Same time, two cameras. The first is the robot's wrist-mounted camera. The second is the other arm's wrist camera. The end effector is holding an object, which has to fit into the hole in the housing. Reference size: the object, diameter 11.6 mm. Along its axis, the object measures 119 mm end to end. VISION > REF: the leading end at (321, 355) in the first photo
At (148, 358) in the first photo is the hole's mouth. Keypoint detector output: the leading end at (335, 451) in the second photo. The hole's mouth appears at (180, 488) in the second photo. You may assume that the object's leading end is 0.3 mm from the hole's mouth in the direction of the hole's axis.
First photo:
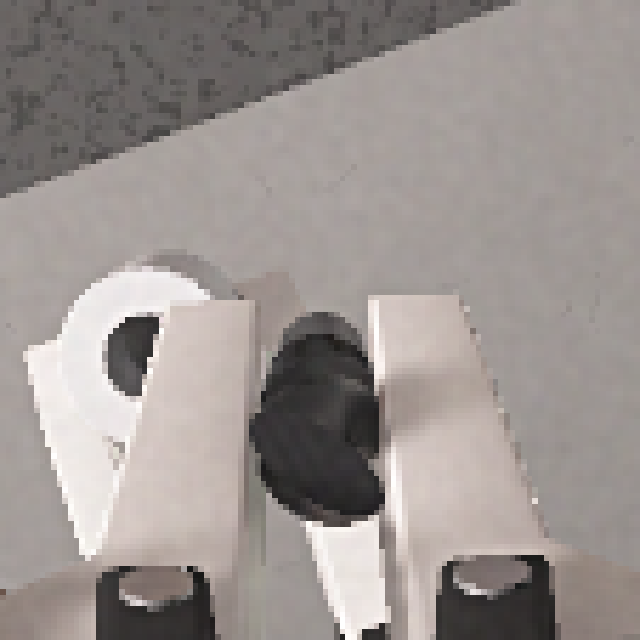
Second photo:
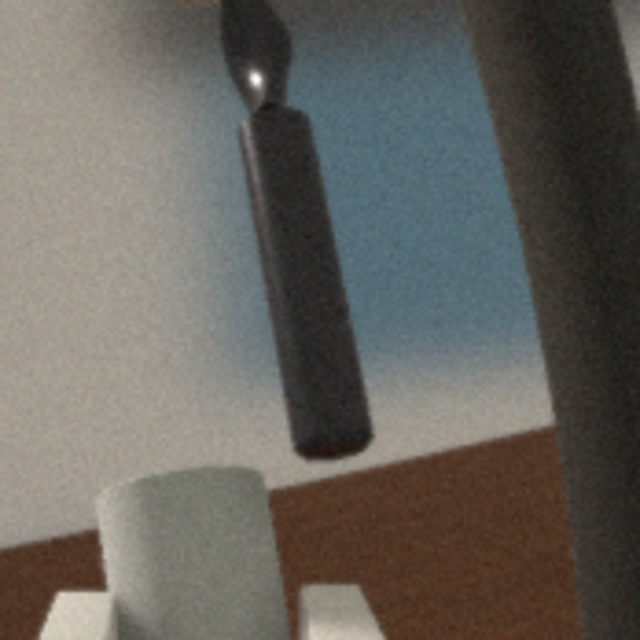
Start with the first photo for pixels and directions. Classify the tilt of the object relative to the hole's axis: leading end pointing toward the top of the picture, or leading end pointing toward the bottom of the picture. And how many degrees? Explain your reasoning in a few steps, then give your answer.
Leading end at (321, 355)
50 mm back along its center line: (320, 385)
If it were straight, that would be at (324, 404)
The difference has a component of 18.1 px toward the top of the picture
At about 9.23 px/mm, that's 18.1 / 9.23 = 2.0 mm
Its back end leans asin(2.0 / 50) = 2° that way, so its leading end points toward the bottom of the picture
=> 2° down
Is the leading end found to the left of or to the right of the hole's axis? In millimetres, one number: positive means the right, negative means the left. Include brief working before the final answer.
Leading end at (321, 355), hole at (148, 358)
Gap along the axis ≈ 0.3 mm
Pushed straight in, it lands at (321, 354)
Its miss has a component of 173.3 px to the right
Scale that way ≈ 7.57 px/mm
Offset = 173.3 / 7.57 = 22.9 mm
=> 22.9
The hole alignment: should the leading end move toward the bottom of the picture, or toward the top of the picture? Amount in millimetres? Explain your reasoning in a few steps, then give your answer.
Leading end at (321, 355), hole at (148, 358)
Gap along the axis ≈ 0.3 mm
Pushed straight in, it lands at (321, 354)
Its miss has a component of 4.2 px toward the top of the picture
Scale that way ≈ 7.48 px/mm
Offset = 4.2 / 7.48 = 0.6 mm
=> 0.6 mm down
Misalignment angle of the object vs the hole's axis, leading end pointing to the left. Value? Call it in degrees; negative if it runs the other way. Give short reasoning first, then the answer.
Leading end at (321, 355)
50 mm back along its center line: (320, 385)
If it were straight, that would be at (324, 404)
The difference has a component of 4.1 px to the left
At about 9.38 px/mm, that's 4.1 / 9.38 = 0.4 mm
Its back end leans asin(0.4 / 50) = 0° that way
=> 0
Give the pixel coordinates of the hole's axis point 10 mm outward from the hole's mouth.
(142, 366)
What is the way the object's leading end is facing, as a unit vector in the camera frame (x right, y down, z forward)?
[-0.01, 0.14, 0.99]
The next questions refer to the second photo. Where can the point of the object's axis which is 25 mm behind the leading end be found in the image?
(304, 289)
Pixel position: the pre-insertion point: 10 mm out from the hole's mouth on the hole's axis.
(170, 421)
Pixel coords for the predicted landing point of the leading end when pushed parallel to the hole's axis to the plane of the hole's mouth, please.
(335, 454)
